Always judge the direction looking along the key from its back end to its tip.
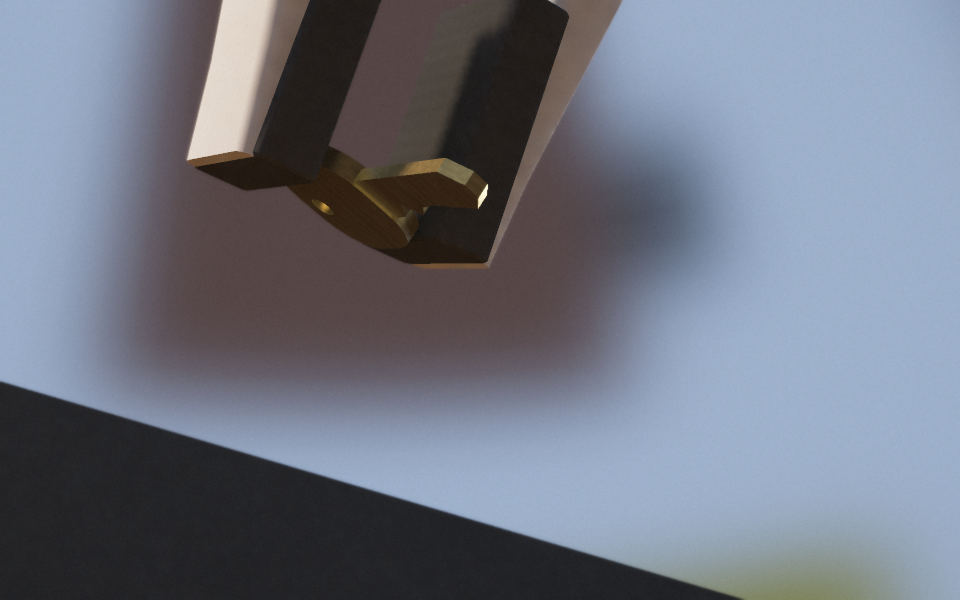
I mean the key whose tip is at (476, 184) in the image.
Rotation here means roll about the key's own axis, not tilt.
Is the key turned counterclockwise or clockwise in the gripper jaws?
counterclockwise
